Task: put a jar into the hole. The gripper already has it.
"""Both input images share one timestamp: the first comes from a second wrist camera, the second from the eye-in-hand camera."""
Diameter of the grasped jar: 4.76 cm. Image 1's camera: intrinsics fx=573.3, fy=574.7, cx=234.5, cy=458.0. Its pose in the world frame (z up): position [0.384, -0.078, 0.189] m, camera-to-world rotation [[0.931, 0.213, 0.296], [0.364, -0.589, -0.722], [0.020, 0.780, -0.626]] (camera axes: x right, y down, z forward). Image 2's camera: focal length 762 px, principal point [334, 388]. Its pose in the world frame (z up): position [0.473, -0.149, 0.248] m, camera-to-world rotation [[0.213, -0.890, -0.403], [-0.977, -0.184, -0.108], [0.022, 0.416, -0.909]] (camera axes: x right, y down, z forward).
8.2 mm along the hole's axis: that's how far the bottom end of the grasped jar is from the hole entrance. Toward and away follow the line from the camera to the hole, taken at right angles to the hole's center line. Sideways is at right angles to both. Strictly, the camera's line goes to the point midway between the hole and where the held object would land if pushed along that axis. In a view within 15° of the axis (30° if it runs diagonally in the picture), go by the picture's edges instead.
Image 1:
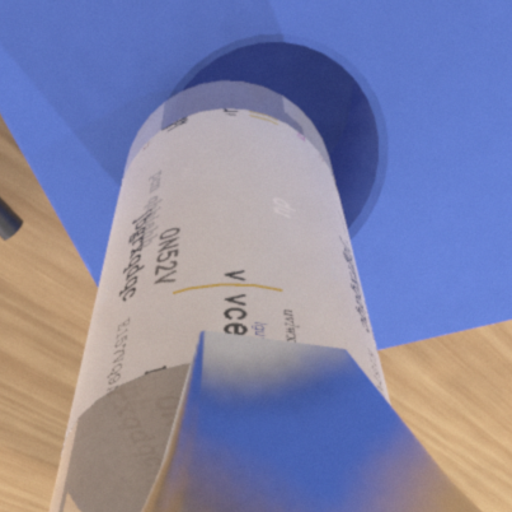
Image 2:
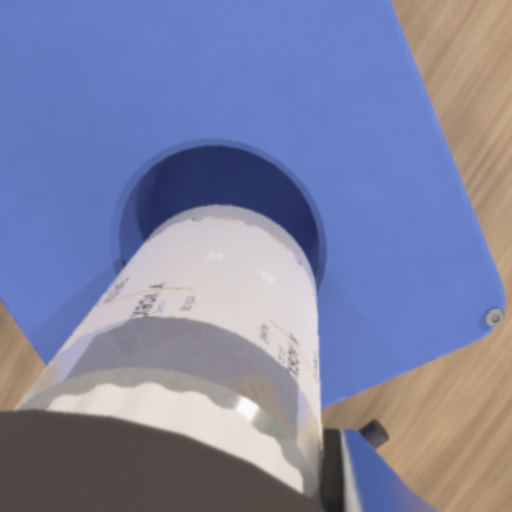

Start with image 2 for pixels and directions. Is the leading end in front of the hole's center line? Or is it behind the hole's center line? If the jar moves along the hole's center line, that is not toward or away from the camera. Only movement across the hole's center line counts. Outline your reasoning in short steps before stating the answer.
Image 2: leading end at [224, 295], hole at [219, 251]
Image 1: leading end at [228, 193], hole at [268, 175]
Let g be the gap along the axis, d the offset away from image 2's camera, and s the offset to the right in image 2
s ≈ 5.7 mm
In image 2 it looks 9.8 mm out along the axis: 0.28 g + 0.96 d - 0.05 s = 9.8
In image 1 it looks 2.3 mm out along the axis: 0.43 g - 0.62 d + 0.66 s = 2.3
Solving: g = 8.3 mm, d = 8.1 mm
=> Behind

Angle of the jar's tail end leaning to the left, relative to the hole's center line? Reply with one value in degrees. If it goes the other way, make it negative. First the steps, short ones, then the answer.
Leading end at [224, 295]
50 mm back along its center line: [200, 373]
If it were straight, that would be at [197, 372]
The difference has a component of 2.8 px to the right
At about 5.08 px/mm, that's 2.8 / 5.08 = 0.6 mm
Its tail end leans asin(0.6 / 50) = 1° that way, so its leading end points to the left
=> -1

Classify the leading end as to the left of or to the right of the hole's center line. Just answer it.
Right
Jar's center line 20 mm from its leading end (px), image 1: [229, 241]
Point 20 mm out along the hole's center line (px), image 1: [274, 218]
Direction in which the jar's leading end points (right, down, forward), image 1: [-0.01, -0.79, 0.62]
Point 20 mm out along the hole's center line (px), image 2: [209, 272]
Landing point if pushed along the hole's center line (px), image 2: [228, 286]
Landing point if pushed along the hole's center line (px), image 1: [228, 176]
